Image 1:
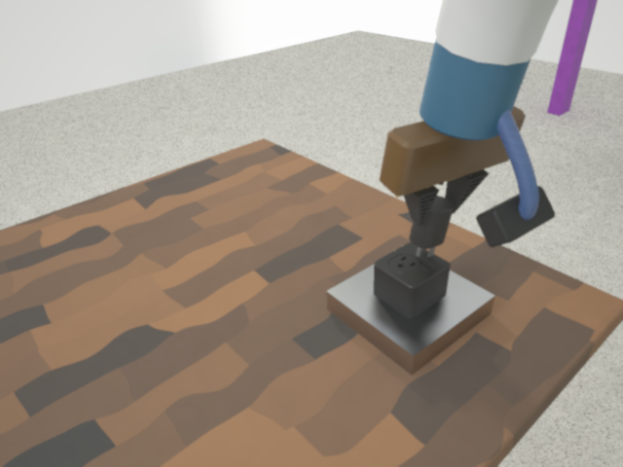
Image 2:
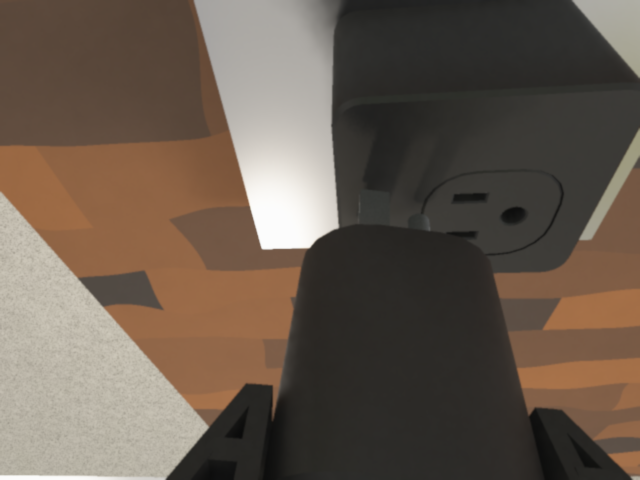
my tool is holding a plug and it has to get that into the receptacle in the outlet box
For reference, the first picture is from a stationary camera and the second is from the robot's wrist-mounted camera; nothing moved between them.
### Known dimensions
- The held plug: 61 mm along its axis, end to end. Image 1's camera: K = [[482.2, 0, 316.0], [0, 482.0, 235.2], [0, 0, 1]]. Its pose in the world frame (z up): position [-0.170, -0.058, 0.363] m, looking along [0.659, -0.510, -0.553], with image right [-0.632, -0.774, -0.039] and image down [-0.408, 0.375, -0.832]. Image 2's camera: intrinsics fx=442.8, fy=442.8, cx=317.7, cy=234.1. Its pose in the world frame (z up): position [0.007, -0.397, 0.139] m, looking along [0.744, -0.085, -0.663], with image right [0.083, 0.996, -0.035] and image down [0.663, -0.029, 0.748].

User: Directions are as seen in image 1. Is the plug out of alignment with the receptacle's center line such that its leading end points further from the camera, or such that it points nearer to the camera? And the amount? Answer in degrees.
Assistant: 1 degree further

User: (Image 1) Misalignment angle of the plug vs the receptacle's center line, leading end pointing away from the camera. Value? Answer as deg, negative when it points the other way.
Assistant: 1

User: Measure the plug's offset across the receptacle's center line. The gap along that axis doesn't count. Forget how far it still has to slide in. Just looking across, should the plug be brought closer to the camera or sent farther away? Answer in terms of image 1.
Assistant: closer

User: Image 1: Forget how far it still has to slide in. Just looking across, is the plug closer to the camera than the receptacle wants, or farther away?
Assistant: farther away

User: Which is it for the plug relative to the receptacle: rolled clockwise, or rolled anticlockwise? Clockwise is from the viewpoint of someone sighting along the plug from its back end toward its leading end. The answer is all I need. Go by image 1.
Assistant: clockwise

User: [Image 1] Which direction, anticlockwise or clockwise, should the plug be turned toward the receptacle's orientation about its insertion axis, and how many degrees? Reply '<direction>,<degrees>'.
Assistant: anticlockwise,8

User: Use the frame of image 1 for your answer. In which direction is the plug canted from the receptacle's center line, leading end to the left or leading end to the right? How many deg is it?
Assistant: 7 degrees left

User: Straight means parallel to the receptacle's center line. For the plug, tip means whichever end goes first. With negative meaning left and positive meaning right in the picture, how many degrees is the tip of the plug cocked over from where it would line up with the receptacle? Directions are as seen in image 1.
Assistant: -7°
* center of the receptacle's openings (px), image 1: (404,263)
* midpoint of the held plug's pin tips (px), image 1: (422,254)
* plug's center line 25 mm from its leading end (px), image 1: (427,234)
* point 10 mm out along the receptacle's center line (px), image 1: (405,255)
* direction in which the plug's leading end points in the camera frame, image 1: [-0.08, 0.81, 0.59]
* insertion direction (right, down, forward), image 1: [0.04, 0.83, 0.55]
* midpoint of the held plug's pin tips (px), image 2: (392,217)
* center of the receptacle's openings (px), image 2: (487,217)
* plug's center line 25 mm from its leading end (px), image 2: (394,302)
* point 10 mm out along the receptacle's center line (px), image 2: (497,250)
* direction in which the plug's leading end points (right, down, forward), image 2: [0.11, -0.67, 0.73]
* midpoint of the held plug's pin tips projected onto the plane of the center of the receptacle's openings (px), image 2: (391,209)
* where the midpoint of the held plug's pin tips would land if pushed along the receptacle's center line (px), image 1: (422,256)

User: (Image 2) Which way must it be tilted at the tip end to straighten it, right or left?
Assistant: left

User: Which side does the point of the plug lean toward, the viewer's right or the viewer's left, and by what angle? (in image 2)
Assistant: The viewer's right, 2°

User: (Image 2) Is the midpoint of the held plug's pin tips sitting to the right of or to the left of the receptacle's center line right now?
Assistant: left

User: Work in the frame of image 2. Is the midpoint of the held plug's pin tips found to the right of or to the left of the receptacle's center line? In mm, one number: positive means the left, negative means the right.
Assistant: 20.8

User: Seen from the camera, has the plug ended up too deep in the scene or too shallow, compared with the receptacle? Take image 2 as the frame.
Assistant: Too shallow

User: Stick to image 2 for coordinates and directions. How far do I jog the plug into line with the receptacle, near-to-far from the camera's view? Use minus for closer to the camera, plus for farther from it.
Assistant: +9.2 mm
